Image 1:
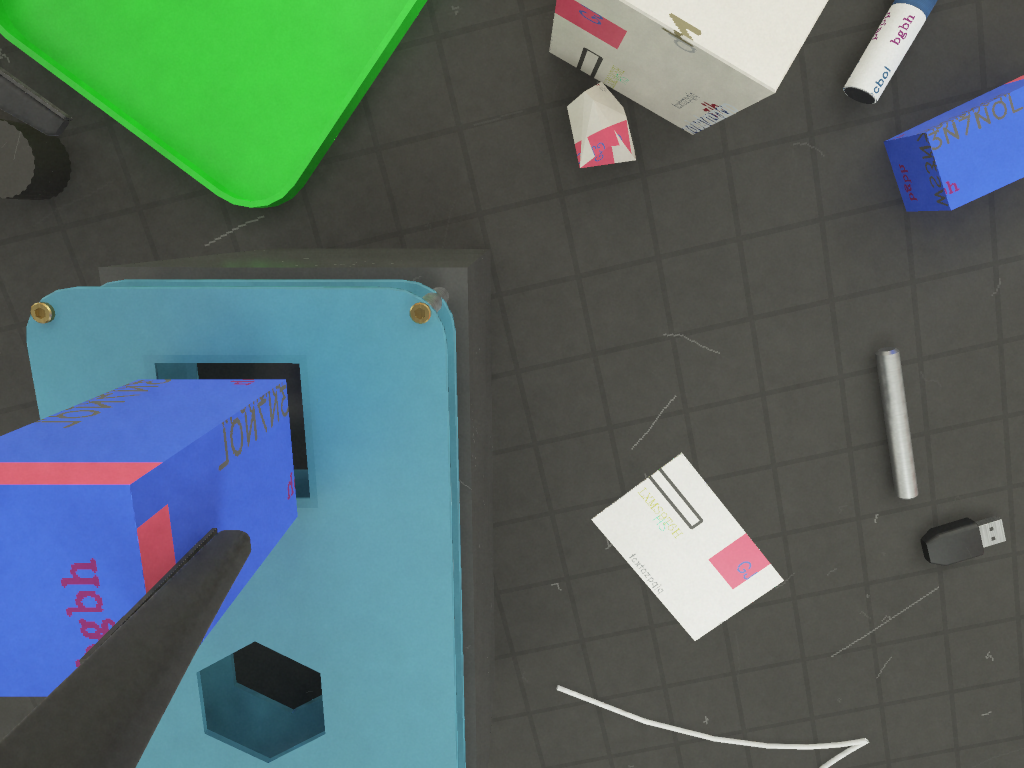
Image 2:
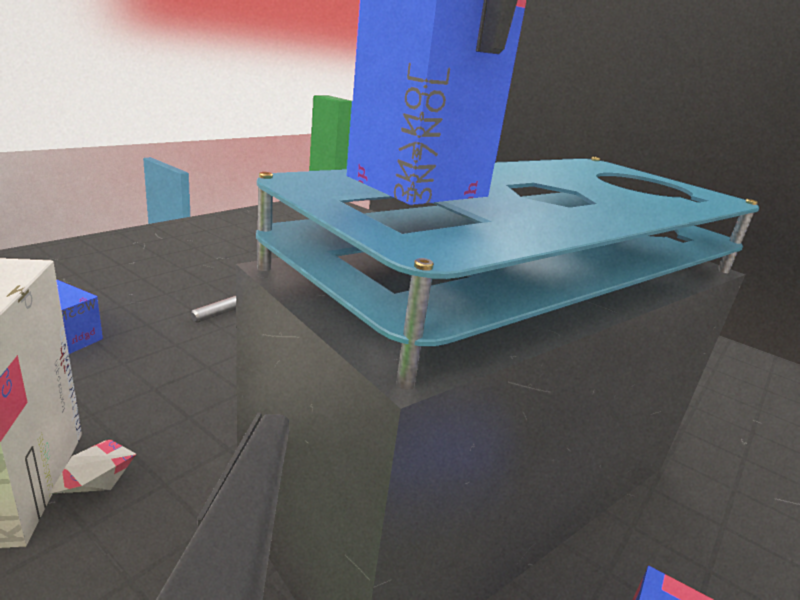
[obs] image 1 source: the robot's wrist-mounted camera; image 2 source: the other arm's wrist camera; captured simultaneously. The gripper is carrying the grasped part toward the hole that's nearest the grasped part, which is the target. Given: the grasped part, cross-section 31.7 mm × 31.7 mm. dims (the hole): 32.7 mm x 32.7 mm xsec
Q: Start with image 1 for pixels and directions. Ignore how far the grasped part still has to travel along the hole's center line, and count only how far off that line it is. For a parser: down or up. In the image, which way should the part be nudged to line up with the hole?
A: up
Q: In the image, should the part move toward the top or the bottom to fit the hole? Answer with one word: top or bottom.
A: top
